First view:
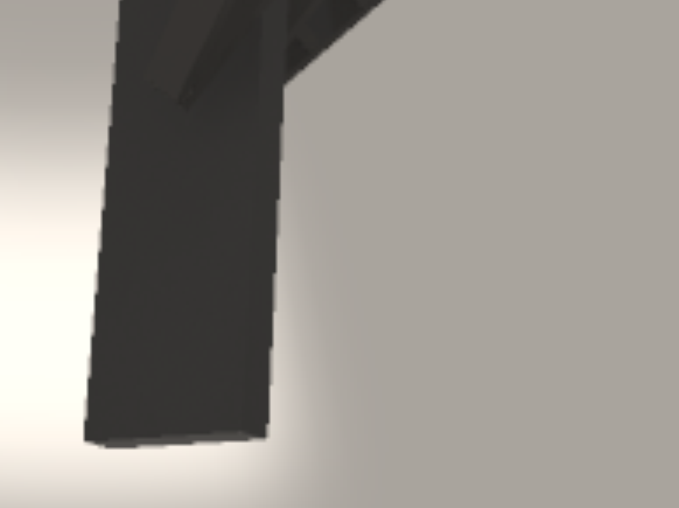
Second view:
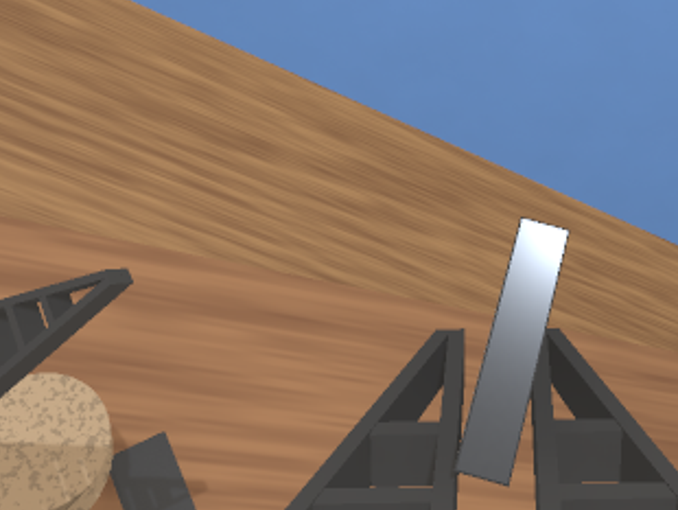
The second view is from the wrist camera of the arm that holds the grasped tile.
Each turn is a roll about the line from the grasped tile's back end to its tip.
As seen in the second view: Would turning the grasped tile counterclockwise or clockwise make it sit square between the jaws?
counterclockwise
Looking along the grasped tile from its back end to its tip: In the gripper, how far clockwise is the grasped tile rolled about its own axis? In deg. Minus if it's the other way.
15
